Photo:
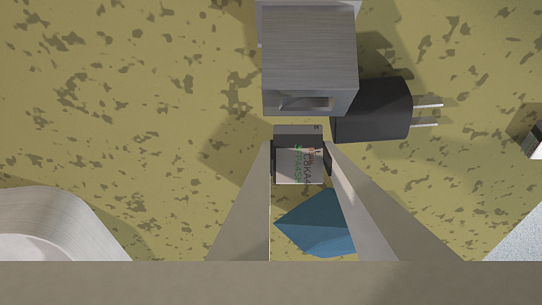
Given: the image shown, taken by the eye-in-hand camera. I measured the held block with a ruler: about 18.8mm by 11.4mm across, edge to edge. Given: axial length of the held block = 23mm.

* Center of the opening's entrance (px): (306, 104)
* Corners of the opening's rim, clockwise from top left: (282, 98), (333, 98), (328, 109), (281, 109)
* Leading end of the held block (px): (296, 126)

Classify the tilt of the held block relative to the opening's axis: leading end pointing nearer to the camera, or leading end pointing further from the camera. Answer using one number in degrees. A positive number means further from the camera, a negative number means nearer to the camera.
-10

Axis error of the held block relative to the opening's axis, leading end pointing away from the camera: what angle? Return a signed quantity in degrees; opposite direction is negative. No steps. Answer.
-10
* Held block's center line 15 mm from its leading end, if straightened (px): (297, 163)
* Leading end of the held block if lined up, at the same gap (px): (307, 126)
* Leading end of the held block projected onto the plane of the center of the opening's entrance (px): (296, 105)
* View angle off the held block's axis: 81°
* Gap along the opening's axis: 9.2 mm
